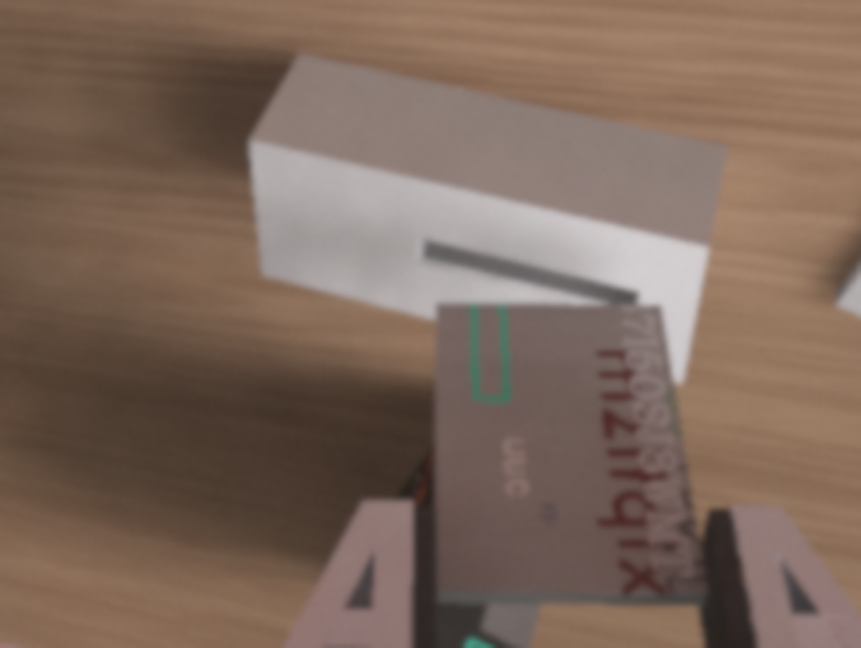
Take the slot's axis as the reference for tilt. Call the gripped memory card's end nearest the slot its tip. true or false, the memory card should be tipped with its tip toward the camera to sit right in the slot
true
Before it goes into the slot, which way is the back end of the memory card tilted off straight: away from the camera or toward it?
The back end is tilted 3° toward the camera.
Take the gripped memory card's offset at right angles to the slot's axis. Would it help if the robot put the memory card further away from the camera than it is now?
Yes
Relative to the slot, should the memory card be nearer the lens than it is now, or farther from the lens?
Farther
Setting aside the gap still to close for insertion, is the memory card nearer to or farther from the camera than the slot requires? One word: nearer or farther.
nearer
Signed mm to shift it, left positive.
3.5 mm
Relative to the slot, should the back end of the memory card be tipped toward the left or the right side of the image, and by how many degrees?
Toward the left side, 17 degrees
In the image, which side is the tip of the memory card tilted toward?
Left
